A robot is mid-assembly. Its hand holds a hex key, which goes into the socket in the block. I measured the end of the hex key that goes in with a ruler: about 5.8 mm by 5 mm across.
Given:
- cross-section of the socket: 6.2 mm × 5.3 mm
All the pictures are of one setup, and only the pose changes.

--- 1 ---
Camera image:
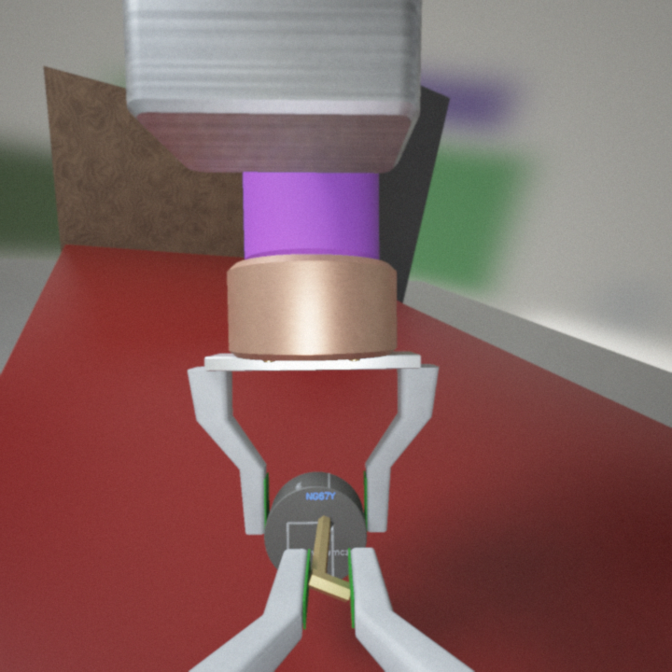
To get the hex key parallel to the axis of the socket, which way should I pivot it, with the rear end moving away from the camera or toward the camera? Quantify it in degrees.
Toward, 6°

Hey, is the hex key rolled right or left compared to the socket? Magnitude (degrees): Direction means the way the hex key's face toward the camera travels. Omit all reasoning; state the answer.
Right, 23°

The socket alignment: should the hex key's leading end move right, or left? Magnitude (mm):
Right, 1.0 mm

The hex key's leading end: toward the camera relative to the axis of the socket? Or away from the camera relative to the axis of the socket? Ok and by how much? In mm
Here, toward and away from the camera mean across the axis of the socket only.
Toward, 4.1 mm
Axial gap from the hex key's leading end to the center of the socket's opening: 4.6 mm

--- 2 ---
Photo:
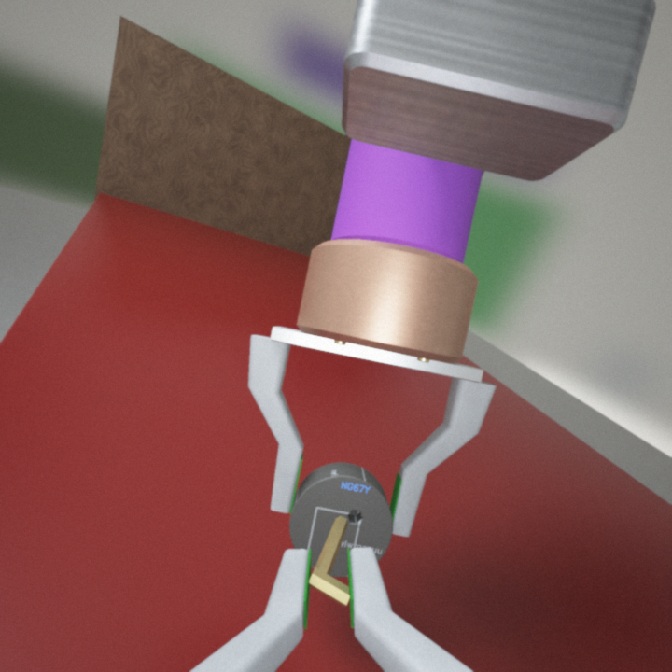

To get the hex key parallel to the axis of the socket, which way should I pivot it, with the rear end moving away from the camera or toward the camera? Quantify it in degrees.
Toward, 6°

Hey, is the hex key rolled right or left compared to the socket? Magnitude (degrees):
Right, 11°

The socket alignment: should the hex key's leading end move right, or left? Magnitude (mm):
Right, 5.7 mm

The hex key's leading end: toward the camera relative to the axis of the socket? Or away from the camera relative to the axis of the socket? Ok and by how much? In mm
Toward, 1.0 mm
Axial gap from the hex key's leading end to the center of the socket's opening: 4.3 mm

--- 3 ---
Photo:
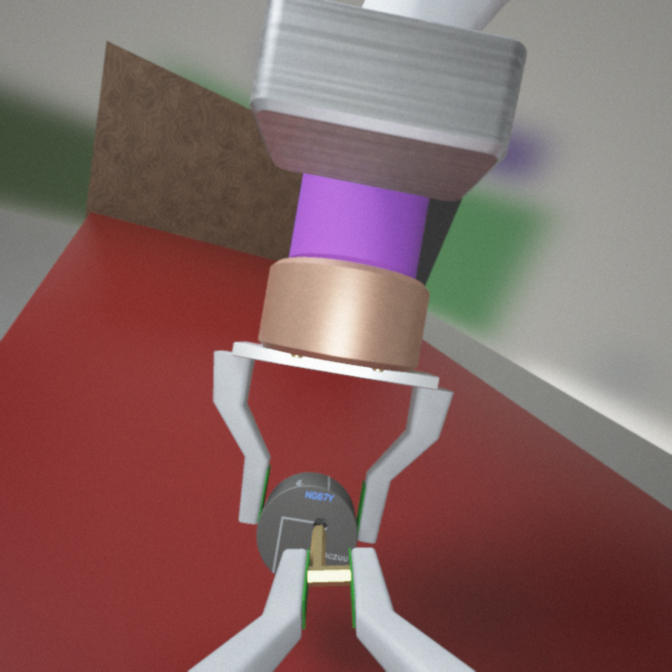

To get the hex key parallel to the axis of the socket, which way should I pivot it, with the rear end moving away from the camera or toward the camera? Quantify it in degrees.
Away, 3°

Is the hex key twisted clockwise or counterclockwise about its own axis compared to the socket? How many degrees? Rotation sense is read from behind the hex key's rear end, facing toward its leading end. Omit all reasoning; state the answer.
Counterclockwise, 10°

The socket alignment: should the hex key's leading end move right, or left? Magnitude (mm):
Right, 0.3 mm

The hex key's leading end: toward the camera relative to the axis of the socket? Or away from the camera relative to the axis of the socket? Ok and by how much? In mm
Toward, 1.6 mm
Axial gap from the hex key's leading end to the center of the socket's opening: 7.2 mm

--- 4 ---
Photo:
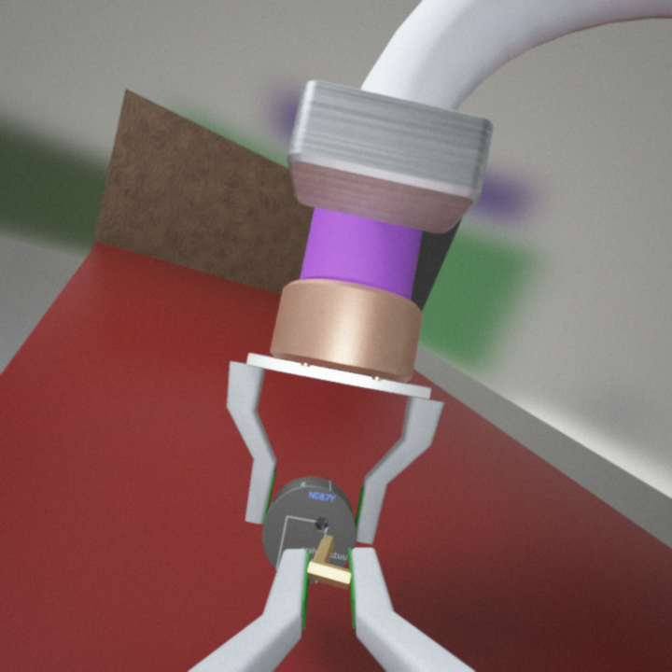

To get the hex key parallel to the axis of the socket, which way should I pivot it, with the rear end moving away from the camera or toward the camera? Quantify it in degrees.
Away, 8°

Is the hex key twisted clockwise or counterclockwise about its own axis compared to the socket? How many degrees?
Clockwise, 1°

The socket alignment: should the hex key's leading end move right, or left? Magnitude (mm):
Left, 2.9 mm

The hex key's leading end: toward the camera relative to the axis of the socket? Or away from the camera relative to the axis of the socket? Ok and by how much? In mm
Toward, 1.5 mm
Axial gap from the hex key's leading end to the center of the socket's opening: 20.8 mm

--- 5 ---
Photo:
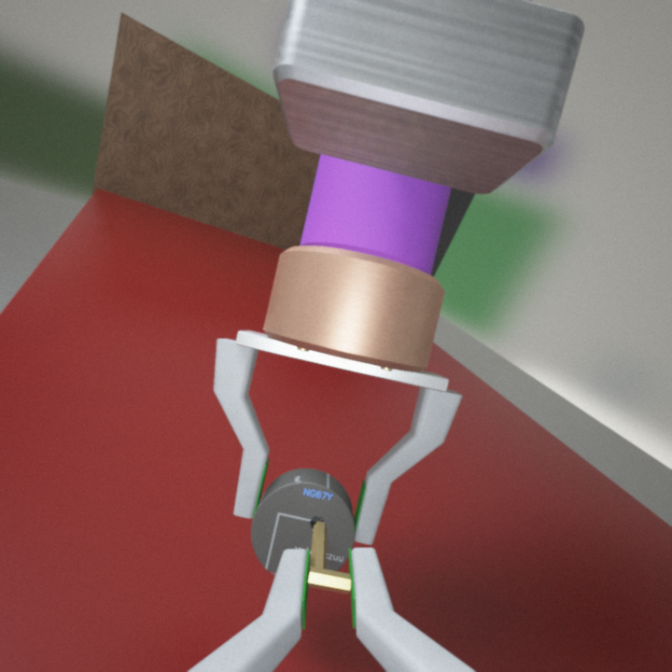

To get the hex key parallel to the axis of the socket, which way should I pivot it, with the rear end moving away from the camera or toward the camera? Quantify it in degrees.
0°

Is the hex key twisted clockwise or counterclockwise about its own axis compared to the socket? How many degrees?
Counterclockwise, 1°

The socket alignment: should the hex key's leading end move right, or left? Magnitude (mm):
Left, 1.4 mm

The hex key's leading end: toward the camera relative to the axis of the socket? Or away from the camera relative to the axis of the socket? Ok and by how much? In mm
Toward, 0.4 mm
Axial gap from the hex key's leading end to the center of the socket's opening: 2.8 mm

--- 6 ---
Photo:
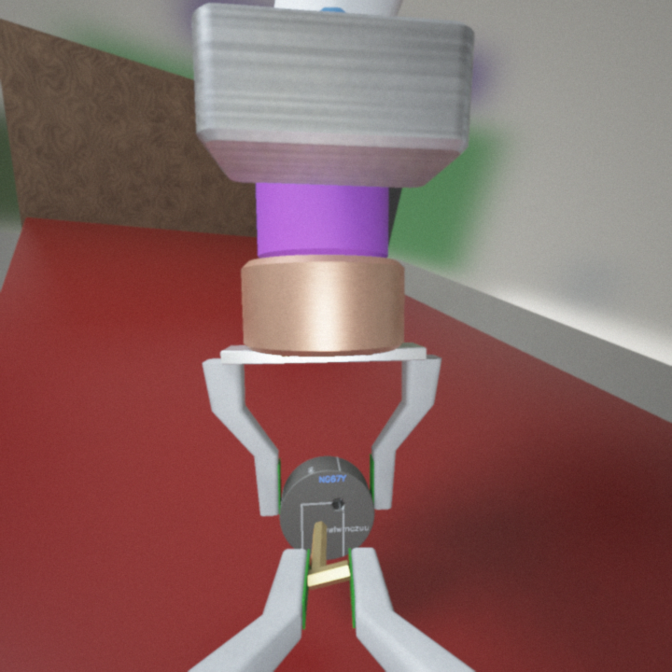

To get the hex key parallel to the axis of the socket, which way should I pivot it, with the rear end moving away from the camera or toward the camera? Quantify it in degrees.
Away, 5°

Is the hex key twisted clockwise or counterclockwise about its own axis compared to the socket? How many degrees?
Counterclockwise, 14°

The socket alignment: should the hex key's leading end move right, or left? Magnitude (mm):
Right, 9.0 mm

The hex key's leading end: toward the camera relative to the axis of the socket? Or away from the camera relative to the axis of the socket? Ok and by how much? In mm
Toward, 1.0 mm
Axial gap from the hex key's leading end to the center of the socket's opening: 16.6 mm
